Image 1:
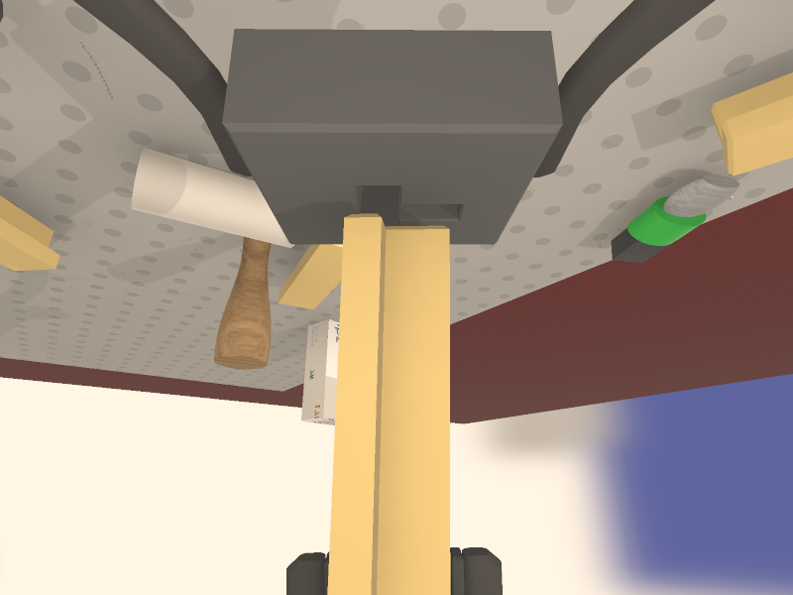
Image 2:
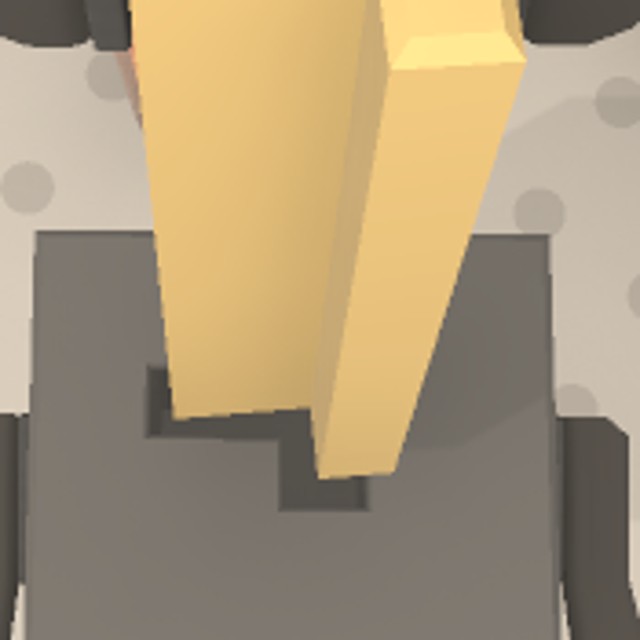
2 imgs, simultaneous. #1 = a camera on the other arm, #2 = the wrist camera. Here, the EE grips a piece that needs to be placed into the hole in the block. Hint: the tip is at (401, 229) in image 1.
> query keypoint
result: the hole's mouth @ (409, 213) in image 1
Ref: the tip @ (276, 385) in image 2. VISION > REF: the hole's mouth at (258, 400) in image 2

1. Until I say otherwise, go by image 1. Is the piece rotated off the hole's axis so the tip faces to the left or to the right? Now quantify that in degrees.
1° right

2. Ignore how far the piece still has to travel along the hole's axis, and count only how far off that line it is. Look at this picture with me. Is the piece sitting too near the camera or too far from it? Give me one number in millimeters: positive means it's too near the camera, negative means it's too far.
-0.7 mm

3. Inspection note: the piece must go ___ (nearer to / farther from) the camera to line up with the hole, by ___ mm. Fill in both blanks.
Nearer to, 0.7 mm

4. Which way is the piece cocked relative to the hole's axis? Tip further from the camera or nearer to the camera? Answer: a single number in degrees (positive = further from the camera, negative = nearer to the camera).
-6

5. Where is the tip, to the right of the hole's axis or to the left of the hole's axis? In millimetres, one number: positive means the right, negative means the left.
-1.9

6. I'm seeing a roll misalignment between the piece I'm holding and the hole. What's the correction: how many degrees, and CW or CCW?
6° CW

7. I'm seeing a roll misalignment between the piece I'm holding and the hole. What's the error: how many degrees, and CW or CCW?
6° CCW
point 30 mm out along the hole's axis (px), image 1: (411, 347)
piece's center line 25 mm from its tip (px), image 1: (399, 342)
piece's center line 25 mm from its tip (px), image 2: (284, 286)
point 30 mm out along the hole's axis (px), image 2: (256, 317)
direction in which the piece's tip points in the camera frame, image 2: [-0.07, 0.27, 0.96]
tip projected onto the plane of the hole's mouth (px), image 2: (276, 393)
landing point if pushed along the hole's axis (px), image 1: (401, 214)

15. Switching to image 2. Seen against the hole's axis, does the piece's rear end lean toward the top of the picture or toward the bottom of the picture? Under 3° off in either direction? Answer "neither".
up

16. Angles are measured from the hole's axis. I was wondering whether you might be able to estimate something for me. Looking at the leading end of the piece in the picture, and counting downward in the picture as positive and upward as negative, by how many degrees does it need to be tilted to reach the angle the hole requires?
-6°
